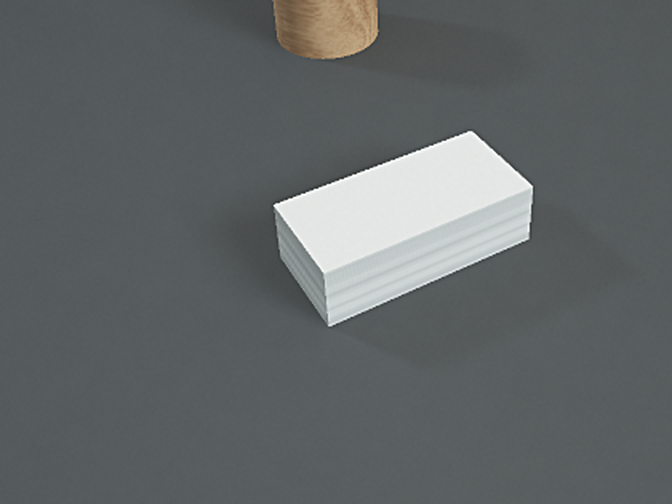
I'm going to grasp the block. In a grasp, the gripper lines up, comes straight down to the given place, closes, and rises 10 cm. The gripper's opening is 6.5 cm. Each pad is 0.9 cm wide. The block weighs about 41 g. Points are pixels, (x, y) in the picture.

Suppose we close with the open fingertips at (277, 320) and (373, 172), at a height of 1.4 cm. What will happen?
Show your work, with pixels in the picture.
Way in: clear.
The fingers overlap it by 0.7 cm from their tips.
They meet a corner or a slope.
That's too steep for friction to hold.
Answer: It slips out as the fingers close.
